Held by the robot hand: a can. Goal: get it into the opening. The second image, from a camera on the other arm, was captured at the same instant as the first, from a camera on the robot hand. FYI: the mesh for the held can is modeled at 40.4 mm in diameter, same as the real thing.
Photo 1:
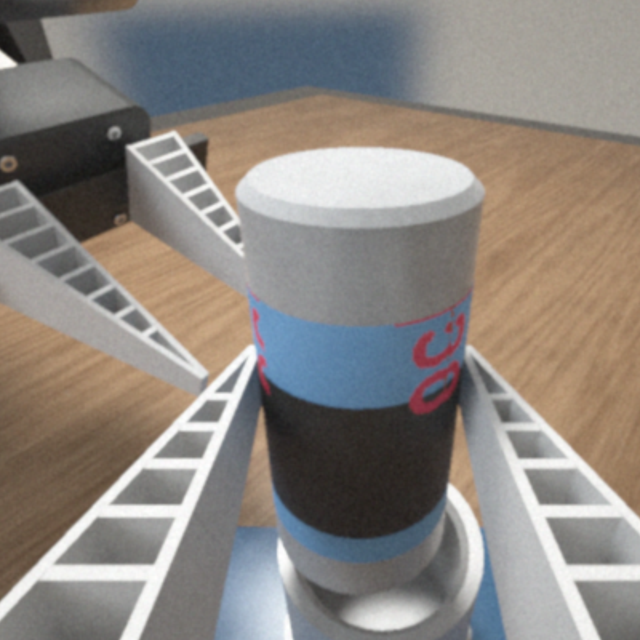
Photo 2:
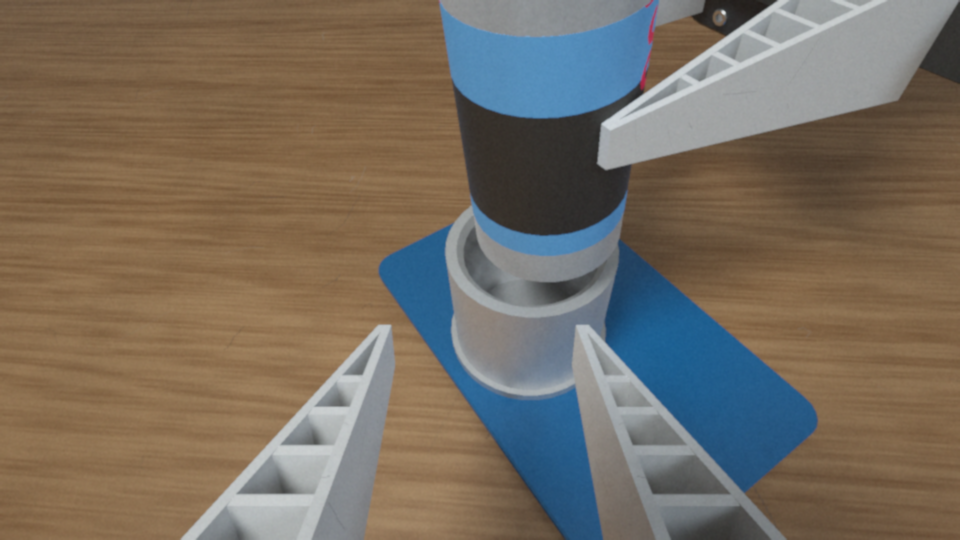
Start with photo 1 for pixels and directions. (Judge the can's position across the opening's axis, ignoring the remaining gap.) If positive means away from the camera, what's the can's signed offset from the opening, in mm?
-1.5 mm
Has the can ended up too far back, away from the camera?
No
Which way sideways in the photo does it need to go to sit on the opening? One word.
right
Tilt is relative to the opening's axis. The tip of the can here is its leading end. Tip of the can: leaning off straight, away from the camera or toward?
Toward
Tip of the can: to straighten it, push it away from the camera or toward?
Away
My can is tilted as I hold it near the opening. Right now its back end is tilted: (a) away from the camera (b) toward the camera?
a
